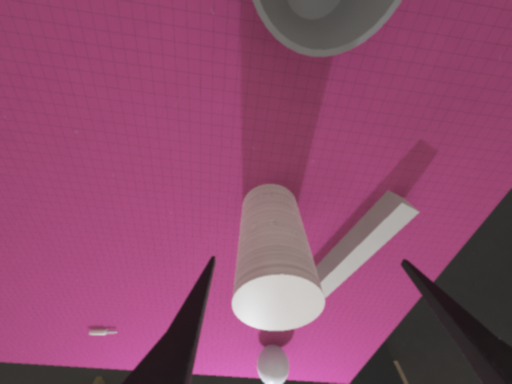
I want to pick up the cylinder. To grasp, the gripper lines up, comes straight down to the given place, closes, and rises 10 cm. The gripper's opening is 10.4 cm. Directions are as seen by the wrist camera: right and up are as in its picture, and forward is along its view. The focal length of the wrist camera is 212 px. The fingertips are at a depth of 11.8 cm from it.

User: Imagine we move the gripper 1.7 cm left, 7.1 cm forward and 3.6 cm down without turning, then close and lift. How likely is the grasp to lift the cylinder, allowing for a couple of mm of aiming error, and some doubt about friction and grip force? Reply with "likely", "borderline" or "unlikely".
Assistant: unlikely

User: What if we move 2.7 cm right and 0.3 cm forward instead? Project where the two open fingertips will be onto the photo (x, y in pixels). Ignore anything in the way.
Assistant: (263, 256) and (445, 260)

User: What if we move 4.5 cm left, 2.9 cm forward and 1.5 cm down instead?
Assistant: (158, 267) and (308, 269)
